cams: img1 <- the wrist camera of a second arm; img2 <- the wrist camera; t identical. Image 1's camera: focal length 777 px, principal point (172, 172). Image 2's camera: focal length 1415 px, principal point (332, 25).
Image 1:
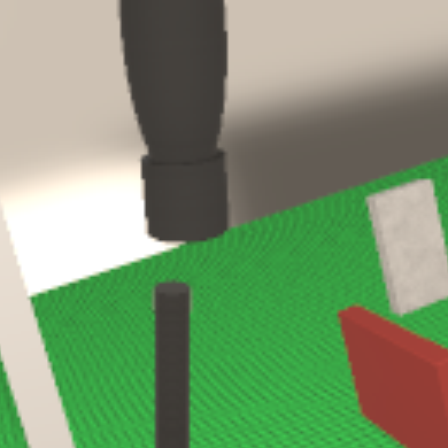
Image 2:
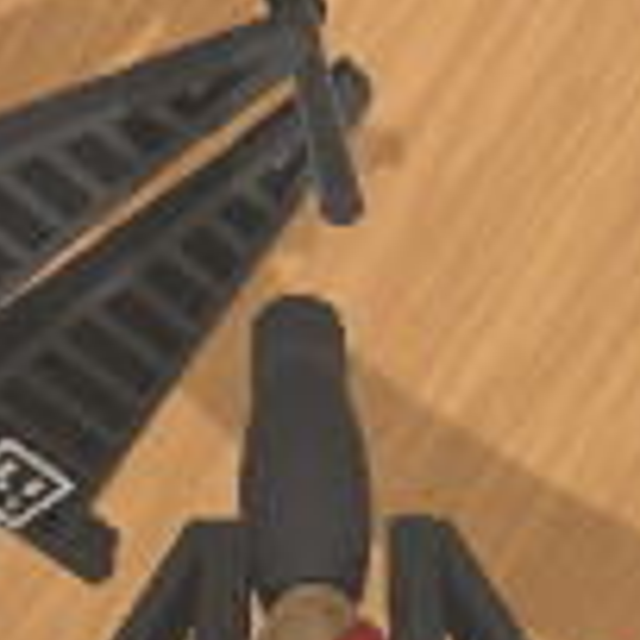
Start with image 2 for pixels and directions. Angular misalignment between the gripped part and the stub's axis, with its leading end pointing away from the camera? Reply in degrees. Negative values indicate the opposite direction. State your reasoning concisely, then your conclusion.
If it were straight, the gripped part would be seen about 38° from end-on
It's seen about 35° from end-on
Its rear end leans 38 - 35 = 3° toward the camera, so its leading end points away from the camera
Final answer: 3
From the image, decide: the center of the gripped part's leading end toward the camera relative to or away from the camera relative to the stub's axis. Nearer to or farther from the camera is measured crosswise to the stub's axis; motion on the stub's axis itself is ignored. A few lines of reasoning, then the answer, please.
Image 2: leading end at (297, 331), stub at (342, 207)
Image 1: leading end at (188, 230), stub at (172, 287)
Let g be the gap along the axis, d the offset away from image 2's camera, and s the offset to the right in image 2
s ≈ -8.1 mm
In image 2 it looks 12.9 mm out along the axis: 0.55 g + 0.84 d + 0.04 s = 12.9
In image 1 it looks 7.5 mm out along the axis: 0.94 g - 0.19 d + 0.3 s = 7.5
Solving: g = 12.1 mm, d = 7.8 mm
Final answer: Away
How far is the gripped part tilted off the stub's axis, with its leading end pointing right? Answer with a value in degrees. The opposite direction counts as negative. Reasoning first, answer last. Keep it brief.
Leading end at (297, 331)
30 mm back along its center line: (306, 510)
If it were straight, that would be at (325, 519)
The difference has a component of 17.3 px left
At about 10.18 px/mm, that's 17.3 / 10.18 = 1.7 mm
Its rear end leans asin(1.7 / 30) = 3° that way, so its leading end points right
Final answer: 3
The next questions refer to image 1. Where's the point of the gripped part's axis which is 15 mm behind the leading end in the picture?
(180, 119)
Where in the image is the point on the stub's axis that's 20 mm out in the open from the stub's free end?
(172, 157)
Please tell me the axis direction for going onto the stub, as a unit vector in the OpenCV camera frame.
[0.00, 0.98, 0.21]
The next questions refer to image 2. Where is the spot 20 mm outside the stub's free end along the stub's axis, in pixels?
(364, 305)
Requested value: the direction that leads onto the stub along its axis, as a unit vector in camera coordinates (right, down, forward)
[-0.12, -0.42, 0.90]
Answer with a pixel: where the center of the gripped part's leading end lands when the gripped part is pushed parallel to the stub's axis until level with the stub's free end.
(287, 271)
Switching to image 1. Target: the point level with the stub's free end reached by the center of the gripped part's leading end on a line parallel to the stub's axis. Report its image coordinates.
(187, 316)
